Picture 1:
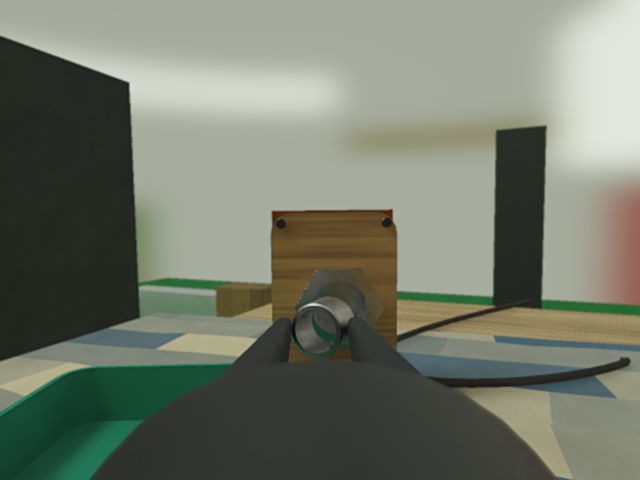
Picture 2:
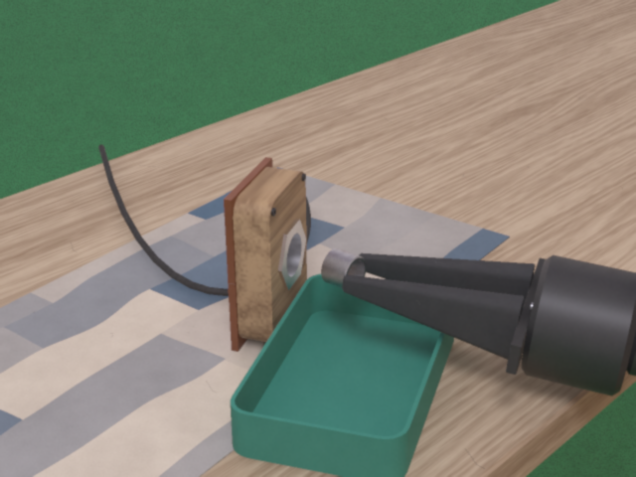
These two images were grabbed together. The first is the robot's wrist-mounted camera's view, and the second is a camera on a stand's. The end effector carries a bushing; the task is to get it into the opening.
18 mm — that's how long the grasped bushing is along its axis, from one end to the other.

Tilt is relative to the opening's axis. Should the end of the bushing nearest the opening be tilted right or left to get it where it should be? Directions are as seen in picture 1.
left
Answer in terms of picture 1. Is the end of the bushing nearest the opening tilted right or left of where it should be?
right
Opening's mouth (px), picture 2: (294, 254)
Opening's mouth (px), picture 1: (339, 308)
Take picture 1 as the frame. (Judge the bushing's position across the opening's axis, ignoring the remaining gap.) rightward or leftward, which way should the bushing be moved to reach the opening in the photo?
rightward
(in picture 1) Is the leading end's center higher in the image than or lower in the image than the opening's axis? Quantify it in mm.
0 mm
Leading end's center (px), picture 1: (330, 321)
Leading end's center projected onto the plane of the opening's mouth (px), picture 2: (291, 259)
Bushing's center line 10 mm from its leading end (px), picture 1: (322, 326)
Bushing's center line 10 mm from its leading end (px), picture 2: (345, 270)
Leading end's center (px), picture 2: (332, 265)
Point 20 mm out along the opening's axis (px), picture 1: (341, 317)
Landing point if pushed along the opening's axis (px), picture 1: (328, 308)
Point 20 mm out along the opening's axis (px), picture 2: (324, 259)
